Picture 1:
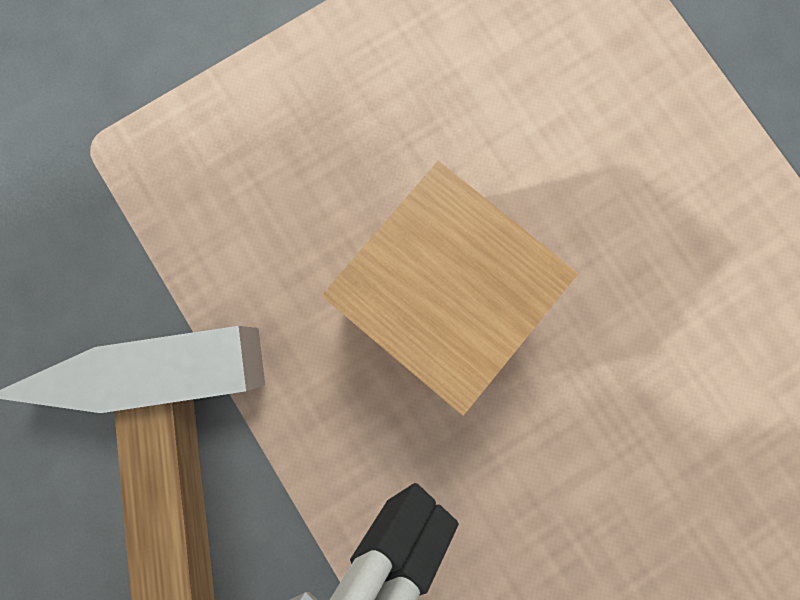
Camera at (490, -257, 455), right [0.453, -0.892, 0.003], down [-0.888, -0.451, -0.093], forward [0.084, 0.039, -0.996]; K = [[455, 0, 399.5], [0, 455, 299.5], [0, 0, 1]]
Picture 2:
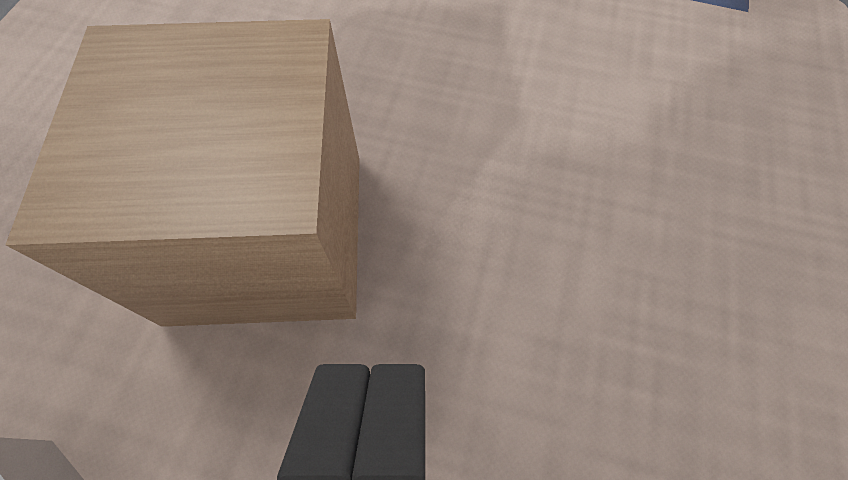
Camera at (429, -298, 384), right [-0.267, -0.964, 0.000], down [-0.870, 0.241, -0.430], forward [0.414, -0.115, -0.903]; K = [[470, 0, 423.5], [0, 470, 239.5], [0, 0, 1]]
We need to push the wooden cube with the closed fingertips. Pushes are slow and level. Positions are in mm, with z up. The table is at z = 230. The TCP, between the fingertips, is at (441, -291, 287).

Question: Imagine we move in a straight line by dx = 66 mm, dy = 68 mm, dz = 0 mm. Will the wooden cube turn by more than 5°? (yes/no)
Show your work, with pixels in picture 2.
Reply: The push goes from (372, 411) to (27, 207).
In picture 2, it goes mostly left.
The center of mass is at (236, 188). Projected to the push's height, it's at (202, 137).
The push's line passes below the center of mass.
Pushing left, below the center of mass, turns it clockwise.
Answer: yes

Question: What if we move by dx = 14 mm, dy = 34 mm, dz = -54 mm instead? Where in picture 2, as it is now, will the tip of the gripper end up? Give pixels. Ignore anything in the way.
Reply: (269, 414)

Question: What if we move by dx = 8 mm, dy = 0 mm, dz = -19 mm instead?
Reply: (372, 383)

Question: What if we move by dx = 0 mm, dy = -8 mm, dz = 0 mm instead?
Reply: (411, 400)

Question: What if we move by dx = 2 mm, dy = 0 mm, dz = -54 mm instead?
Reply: (388, 422)

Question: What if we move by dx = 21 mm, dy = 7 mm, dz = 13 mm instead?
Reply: (302, 303)
